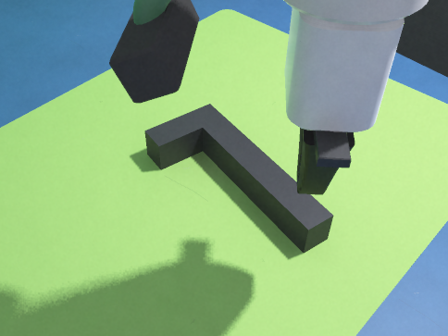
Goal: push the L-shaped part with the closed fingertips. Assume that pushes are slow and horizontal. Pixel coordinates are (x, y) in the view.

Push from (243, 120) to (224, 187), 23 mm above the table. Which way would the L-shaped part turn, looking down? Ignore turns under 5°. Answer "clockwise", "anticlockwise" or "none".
anticlockwise
